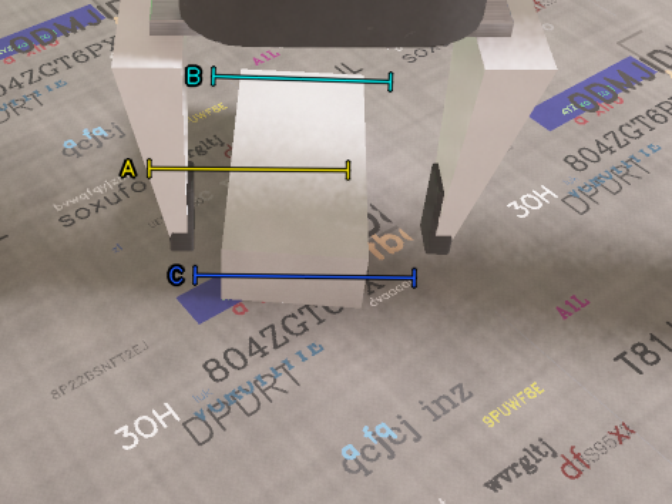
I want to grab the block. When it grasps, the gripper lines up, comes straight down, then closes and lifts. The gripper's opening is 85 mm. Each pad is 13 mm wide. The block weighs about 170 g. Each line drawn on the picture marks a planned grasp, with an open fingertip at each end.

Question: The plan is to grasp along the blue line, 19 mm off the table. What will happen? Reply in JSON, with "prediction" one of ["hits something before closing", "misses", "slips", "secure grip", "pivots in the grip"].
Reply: {"prediction": "secure grip"}
